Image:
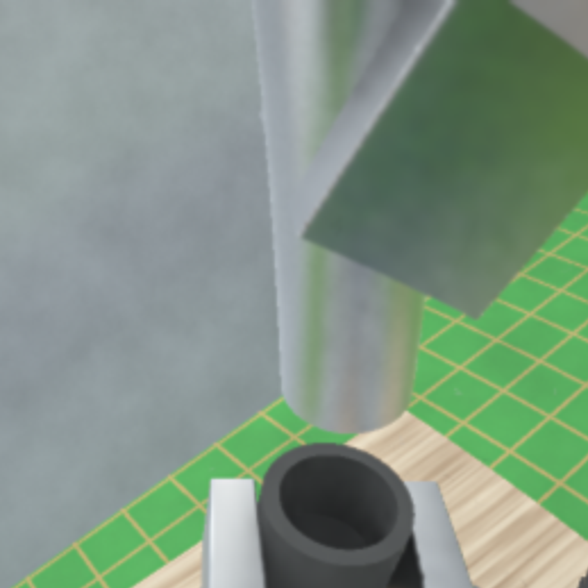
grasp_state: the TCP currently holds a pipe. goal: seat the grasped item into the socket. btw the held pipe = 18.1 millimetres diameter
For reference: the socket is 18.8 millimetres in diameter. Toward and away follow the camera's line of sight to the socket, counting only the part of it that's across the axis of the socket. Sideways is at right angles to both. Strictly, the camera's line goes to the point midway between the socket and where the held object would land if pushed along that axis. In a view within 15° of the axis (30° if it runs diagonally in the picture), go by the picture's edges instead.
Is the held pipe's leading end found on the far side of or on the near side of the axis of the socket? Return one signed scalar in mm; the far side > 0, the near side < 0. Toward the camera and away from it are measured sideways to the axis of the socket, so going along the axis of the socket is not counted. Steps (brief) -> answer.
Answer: Tip at (347, 384), socket at (339, 499)
Gap along the axis ≈ 19.5 mm
Pushed straight in, it lands at (321, 478)
Its miss has a component of 14.9 px to the far side
Scale that way ≈ 4.78 px/mm
Offset = 14.9 / 4.78 = 3.1 mm
Answer: 3.1
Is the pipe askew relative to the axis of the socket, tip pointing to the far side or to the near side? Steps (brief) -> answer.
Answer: If it were straight, the pipe would be seen about 51° from end-on
It's seen about 45° from end-on
Its back end leans 51 - 45 = 6° to the near side, so its tip points to the far side
Answer: far side
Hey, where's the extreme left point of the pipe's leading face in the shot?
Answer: (283, 372)
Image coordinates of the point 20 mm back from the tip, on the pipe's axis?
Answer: (351, 265)
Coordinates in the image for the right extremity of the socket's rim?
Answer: (397, 518)
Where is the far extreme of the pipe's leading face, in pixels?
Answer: (358, 341)
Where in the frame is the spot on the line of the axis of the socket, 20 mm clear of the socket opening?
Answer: (369, 403)
